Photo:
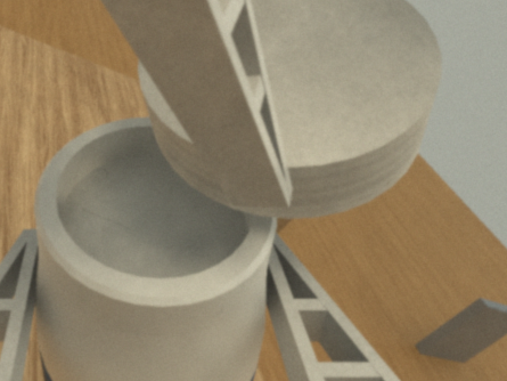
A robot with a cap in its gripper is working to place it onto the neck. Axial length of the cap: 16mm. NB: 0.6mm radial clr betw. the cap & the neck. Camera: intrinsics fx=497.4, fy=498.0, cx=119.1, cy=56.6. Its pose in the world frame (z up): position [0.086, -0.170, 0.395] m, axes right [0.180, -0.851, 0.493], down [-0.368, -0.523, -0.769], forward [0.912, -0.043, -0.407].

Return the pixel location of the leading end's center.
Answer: (277,101)
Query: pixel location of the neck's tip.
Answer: (154,189)
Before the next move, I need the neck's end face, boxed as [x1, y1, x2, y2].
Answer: [38, 117, 271, 296]
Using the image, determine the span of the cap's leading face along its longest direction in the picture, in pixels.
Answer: 272
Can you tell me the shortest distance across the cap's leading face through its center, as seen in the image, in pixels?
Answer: 199
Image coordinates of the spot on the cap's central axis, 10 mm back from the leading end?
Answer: (276,68)
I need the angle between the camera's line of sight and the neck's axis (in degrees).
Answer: 43
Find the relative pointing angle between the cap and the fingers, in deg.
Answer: 19
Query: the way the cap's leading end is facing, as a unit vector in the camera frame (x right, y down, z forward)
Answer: [0.22, 0.71, 0.66]
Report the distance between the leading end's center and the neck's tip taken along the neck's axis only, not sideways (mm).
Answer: 11.9
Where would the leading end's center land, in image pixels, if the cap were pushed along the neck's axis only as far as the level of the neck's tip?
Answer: (268,144)
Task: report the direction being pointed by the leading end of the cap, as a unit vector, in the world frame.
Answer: [0.38, -0.59, -0.71]
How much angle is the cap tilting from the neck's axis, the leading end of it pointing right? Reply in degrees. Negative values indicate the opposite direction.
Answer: 10
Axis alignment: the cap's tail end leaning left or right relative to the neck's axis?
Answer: left
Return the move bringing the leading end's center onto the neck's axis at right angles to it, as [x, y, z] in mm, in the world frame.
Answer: [-17.5, 19.0, -13.7]
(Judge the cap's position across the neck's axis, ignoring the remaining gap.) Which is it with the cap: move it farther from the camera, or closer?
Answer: Move it closer to the camera, 19.3 mm.
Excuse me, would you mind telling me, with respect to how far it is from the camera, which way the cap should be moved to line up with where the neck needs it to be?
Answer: Nearer the camera
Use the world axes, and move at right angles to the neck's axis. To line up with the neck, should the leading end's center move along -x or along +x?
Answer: -x
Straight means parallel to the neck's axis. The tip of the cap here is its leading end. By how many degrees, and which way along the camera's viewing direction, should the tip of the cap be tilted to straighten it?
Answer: 14° toward the camera
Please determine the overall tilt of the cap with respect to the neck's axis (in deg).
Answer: 17
